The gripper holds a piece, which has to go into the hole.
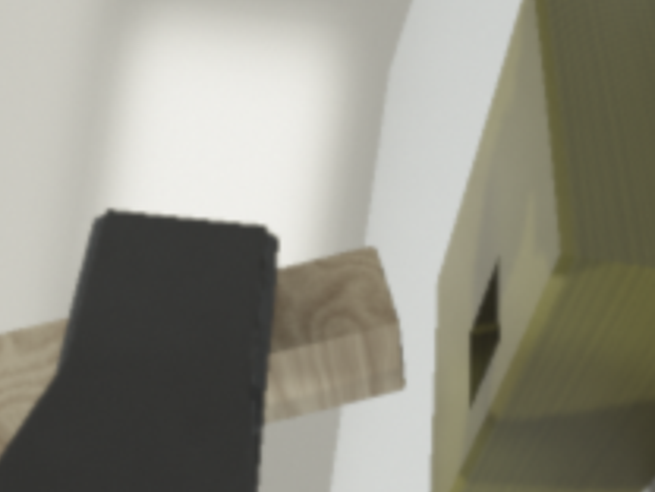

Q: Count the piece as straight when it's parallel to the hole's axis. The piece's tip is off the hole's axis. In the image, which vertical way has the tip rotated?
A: Up
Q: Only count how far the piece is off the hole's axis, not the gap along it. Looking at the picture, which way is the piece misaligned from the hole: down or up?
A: Up
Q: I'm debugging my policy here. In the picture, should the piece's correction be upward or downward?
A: Downward
